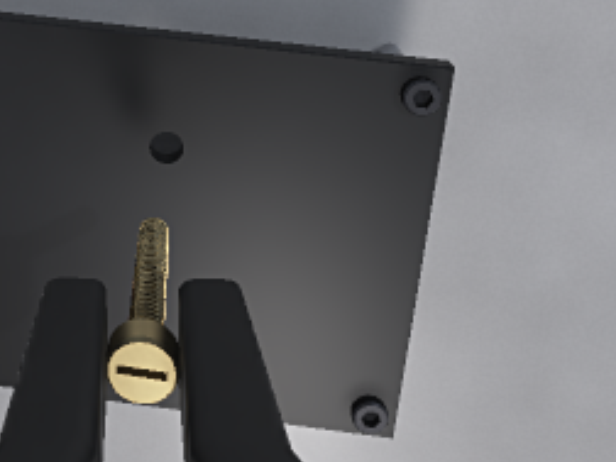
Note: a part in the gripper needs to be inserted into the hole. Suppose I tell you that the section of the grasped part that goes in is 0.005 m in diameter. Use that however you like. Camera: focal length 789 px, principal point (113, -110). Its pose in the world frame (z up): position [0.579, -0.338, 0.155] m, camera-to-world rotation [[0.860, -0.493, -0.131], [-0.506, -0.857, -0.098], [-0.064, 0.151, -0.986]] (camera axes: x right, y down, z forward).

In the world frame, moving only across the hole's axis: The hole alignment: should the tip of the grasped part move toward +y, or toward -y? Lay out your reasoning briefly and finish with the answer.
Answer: Move to the right ≈ 2.0 mm, along [0.86, -0.51, 0.00]
Move further from the camera ≈ -6.9 mm, along [-0.51, -0.86, 0.00]
y: 2.0 × -0.51 + -6.9 × -0.86 = 4.9 mm
Answer: +y
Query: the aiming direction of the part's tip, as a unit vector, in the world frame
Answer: [0.03, -0.02, -1.00]
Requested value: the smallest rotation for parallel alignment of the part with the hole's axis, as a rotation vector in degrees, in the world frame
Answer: [1, 2, 0]
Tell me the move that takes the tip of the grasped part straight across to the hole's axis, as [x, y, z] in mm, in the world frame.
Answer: [5.2, 4.9, 0.0]
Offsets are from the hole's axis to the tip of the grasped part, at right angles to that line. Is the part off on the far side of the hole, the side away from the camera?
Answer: Yes
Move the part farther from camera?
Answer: No
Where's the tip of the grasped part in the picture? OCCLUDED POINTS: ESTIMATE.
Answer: (154, 230)
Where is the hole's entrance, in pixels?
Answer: (166, 147)
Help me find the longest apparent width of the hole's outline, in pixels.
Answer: 34
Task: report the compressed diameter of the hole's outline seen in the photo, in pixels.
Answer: 32
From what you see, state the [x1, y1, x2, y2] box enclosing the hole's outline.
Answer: [149, 131, 183, 163]
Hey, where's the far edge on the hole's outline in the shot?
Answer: (166, 163)
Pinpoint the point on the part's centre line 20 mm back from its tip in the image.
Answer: (147, 312)
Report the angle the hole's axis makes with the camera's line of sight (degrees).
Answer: 27
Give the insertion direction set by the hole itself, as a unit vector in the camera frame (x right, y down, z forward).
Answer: [0.06, -0.15, 0.99]
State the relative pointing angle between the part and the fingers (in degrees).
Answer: 4
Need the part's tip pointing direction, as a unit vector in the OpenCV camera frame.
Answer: [0.10, -0.15, 0.98]
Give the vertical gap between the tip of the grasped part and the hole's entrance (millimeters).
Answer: 15.1
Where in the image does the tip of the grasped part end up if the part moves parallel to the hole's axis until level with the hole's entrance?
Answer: (155, 182)
